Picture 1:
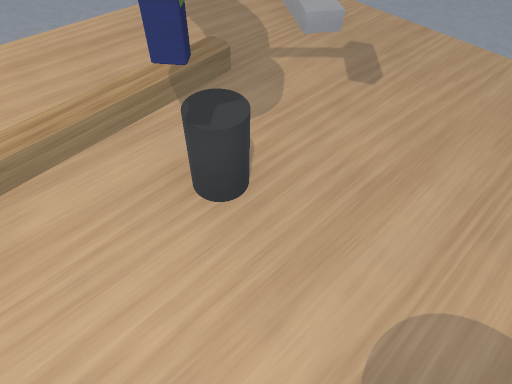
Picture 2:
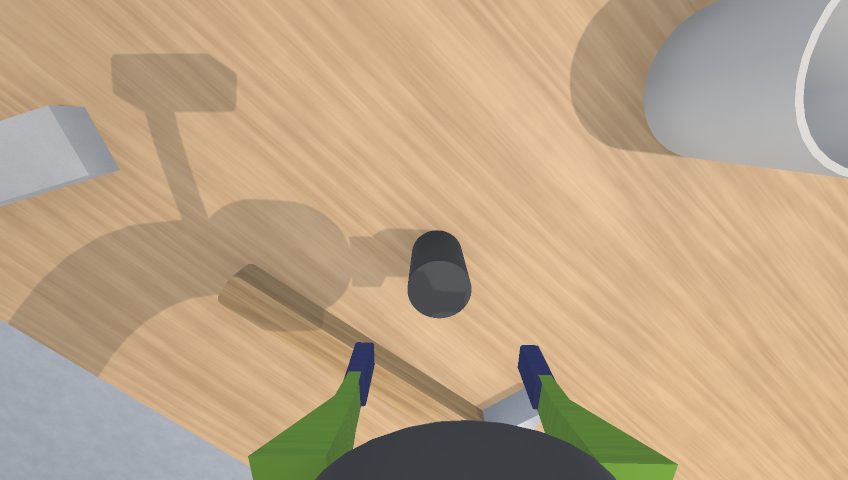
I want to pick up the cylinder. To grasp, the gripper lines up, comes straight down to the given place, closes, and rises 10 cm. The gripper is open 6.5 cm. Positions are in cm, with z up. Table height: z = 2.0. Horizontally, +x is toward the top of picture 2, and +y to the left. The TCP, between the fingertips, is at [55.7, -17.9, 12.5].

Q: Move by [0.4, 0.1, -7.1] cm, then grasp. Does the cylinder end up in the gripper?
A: Yes

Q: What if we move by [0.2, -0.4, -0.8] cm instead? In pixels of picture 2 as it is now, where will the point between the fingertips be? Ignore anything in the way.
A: [453, 339]

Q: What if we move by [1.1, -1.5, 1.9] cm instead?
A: [489, 364]

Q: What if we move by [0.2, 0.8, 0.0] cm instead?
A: [428, 351]

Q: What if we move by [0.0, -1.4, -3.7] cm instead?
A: [467, 311]

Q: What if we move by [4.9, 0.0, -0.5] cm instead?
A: [448, 249]

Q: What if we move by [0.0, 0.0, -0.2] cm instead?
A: [446, 352]

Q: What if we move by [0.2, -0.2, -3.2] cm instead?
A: [447, 312]

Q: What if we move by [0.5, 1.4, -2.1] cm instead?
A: [416, 319]
